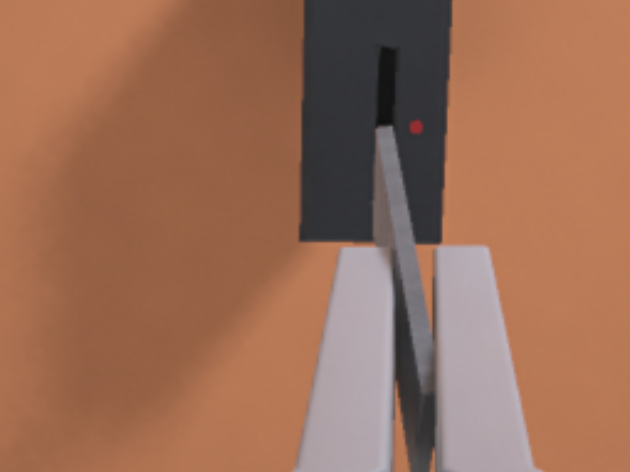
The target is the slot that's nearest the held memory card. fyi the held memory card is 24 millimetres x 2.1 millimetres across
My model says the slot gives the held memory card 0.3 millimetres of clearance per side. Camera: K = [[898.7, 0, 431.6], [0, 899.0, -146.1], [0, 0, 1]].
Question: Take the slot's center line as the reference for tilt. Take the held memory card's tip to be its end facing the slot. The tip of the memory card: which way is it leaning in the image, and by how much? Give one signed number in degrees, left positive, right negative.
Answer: 12°
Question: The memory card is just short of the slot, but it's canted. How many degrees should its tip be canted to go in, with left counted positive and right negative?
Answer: -12°
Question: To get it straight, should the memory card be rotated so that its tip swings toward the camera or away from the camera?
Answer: Away from the camera
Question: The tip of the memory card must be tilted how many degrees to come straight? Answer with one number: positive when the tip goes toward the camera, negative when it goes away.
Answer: -29°
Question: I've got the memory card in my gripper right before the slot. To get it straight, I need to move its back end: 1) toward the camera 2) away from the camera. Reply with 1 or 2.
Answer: 1
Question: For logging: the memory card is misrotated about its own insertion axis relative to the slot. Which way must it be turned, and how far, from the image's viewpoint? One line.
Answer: clockwise 2 degrees
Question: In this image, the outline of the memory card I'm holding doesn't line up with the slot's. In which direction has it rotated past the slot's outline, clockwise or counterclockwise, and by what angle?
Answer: Counterclockwise, 2°.
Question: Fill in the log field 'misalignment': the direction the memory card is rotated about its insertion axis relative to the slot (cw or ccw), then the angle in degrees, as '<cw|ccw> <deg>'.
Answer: ccw 2
